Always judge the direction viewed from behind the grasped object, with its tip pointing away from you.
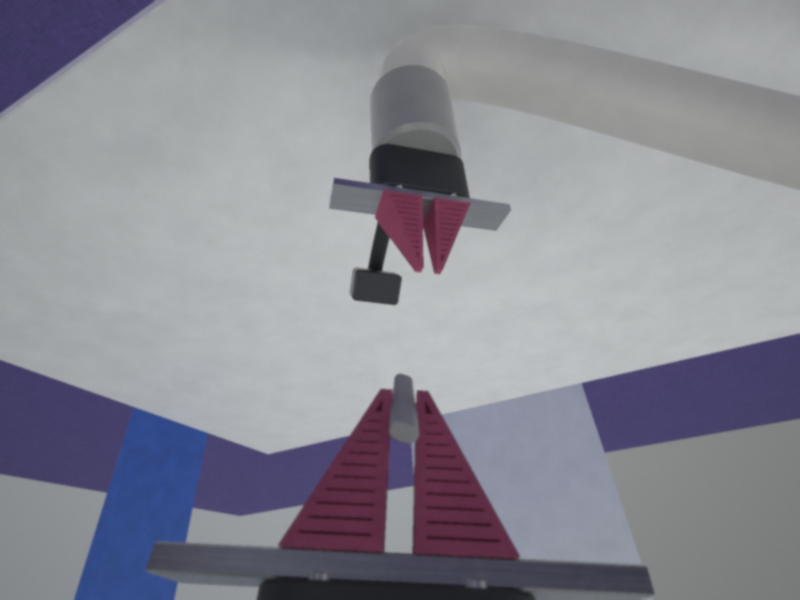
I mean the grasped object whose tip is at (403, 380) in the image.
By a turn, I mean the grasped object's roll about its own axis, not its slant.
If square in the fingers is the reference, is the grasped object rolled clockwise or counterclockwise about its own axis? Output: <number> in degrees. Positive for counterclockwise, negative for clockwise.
-16
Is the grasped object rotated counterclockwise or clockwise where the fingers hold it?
Clockwise
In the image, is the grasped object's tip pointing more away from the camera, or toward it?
Away
